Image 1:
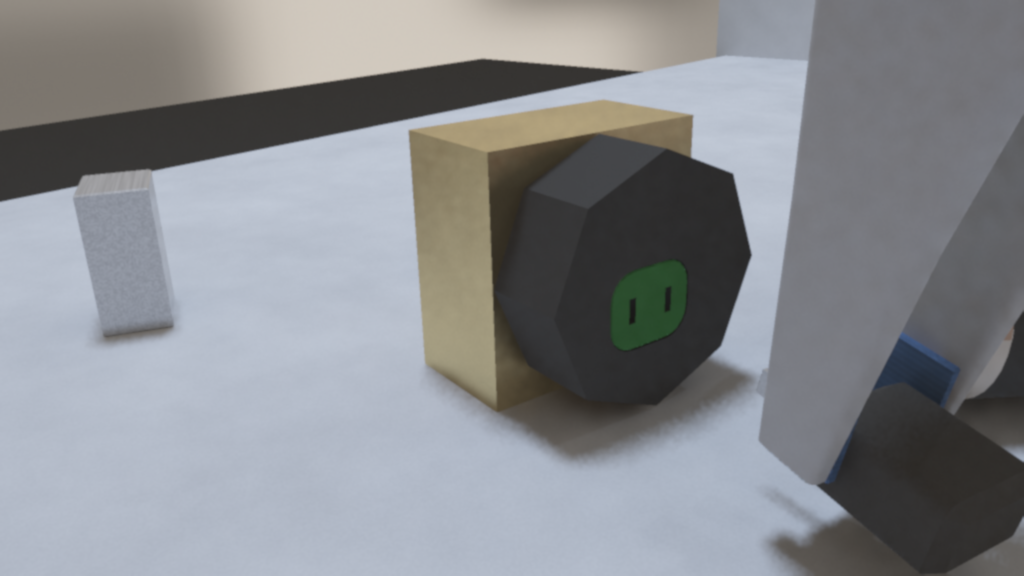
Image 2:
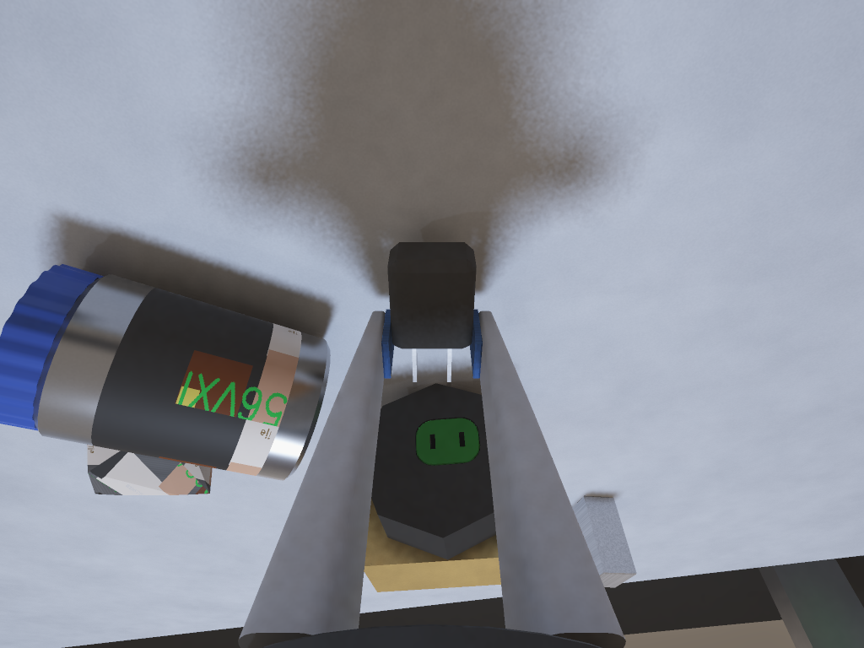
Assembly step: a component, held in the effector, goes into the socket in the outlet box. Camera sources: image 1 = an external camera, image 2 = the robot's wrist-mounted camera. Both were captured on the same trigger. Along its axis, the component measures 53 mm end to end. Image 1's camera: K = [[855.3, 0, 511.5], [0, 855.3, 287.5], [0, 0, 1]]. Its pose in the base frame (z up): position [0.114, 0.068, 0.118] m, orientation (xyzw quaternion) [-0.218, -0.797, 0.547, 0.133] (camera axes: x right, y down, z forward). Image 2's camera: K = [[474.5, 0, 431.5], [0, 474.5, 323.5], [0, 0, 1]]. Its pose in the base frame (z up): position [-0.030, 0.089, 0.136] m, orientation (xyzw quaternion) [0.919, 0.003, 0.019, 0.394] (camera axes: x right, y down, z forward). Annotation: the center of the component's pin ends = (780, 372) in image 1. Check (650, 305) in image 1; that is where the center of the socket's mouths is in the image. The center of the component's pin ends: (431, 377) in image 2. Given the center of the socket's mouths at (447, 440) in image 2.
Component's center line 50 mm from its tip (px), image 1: (976, 519)
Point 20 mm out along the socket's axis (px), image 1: (709, 329)
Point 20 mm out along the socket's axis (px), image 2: (443, 415)
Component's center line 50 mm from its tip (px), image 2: (431, 259)
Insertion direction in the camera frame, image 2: [0.09, 0.68, 0.72]
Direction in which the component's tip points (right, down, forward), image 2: [0.00, 0.82, 0.58]
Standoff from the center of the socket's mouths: 39.2 mm
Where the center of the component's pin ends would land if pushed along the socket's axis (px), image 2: (440, 431)
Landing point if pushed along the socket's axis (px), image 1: (657, 319)
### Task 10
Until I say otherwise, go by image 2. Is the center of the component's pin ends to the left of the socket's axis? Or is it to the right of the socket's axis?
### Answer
Left
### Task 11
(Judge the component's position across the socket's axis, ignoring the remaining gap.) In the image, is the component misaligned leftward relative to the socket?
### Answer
Yes
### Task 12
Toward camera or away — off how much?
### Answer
5.0 mm away from the camera.
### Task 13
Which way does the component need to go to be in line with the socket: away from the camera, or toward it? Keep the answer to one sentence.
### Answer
It needs to go toward the camera.
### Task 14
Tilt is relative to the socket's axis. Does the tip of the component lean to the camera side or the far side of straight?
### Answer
It leans to the camera side, by 11°.
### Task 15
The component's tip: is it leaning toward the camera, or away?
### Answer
toward
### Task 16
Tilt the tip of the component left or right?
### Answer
Right
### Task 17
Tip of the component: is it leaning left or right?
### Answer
Left.
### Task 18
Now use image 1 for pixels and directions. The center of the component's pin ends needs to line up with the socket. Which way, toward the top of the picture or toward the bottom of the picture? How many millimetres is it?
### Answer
Up, 2.7 mm
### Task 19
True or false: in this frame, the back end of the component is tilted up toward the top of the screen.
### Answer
False
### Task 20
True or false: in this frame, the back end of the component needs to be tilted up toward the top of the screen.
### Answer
True
